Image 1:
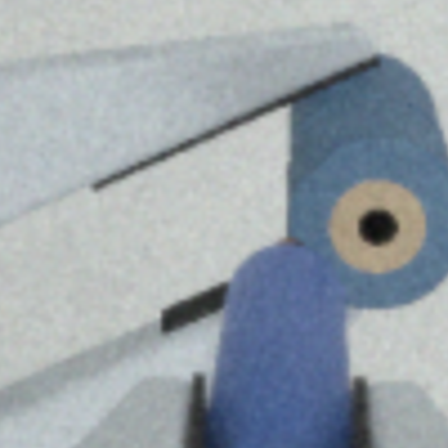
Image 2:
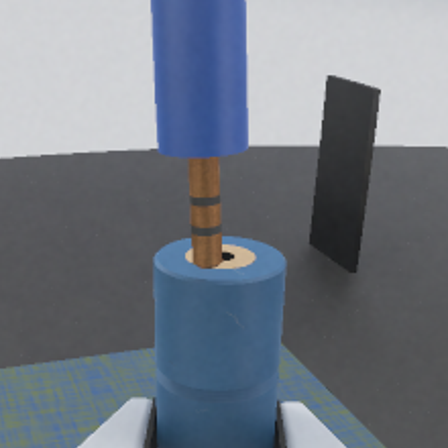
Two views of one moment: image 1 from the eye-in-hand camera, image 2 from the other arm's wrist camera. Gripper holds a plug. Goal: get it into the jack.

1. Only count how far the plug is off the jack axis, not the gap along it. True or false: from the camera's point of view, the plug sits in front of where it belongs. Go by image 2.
True

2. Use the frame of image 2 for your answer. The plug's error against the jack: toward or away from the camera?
Toward

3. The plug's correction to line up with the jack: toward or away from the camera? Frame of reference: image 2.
Away

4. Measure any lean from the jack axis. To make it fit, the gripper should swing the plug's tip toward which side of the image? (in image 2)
Left

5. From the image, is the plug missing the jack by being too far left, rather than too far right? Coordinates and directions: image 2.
Yes
